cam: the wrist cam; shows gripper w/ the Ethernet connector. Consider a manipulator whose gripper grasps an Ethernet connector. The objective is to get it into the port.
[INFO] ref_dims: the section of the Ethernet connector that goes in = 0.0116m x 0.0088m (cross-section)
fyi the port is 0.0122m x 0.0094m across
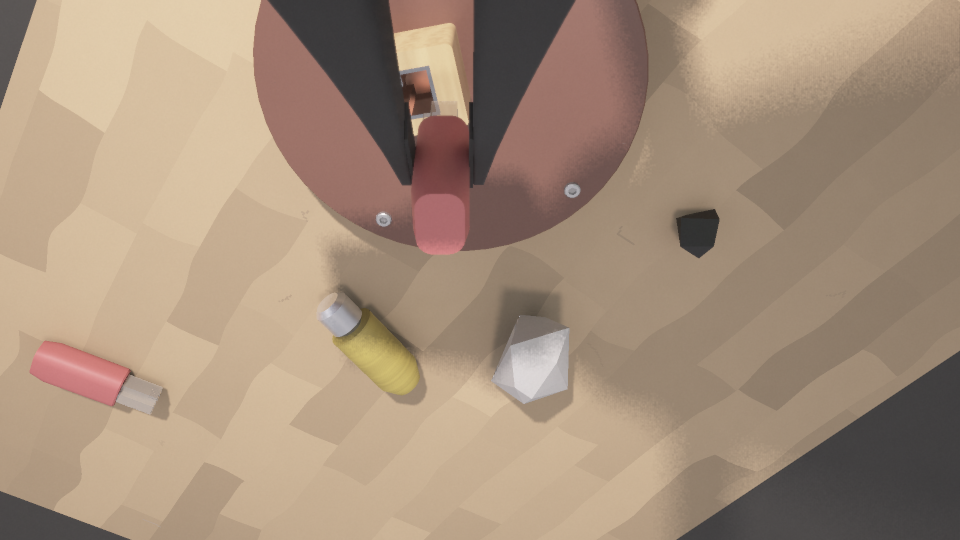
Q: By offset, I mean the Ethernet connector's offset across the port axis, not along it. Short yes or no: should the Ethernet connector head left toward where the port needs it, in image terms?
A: Yes
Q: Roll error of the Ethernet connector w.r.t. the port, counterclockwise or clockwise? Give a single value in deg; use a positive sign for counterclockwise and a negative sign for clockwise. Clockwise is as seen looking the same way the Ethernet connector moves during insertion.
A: -11
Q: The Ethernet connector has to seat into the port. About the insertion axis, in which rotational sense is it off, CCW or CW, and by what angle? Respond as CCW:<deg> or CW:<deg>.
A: CW:11
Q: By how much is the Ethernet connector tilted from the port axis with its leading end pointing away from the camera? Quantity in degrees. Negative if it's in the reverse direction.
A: 1
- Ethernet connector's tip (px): (445, 121)
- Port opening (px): (418, 93)
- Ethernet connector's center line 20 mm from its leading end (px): (443, 157)
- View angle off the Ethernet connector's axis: 25°
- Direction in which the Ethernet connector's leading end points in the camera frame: [-0.02, -0.59, 0.81]
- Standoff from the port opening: 16 mm
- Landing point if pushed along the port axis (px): (448, 96)
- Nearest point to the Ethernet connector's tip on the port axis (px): (412, 117)
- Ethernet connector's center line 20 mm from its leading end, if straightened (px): (439, 158)
